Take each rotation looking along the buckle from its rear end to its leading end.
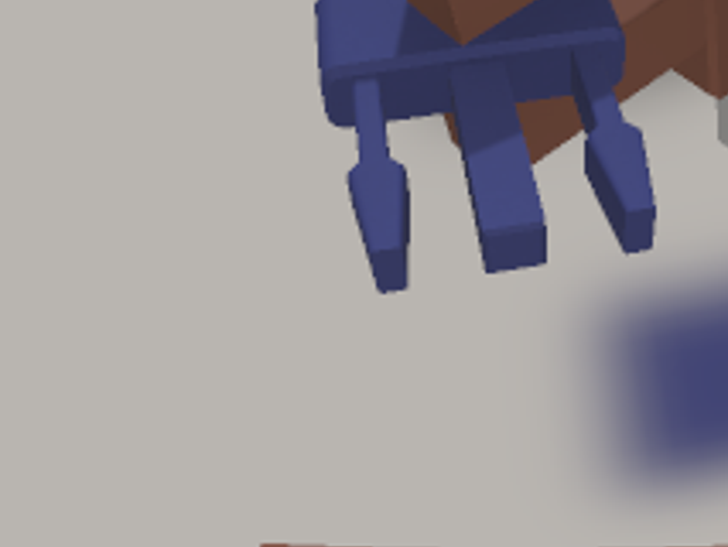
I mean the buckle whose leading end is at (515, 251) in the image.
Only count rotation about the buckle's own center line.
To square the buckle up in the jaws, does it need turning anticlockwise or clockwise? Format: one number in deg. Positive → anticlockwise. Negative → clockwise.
-8.4
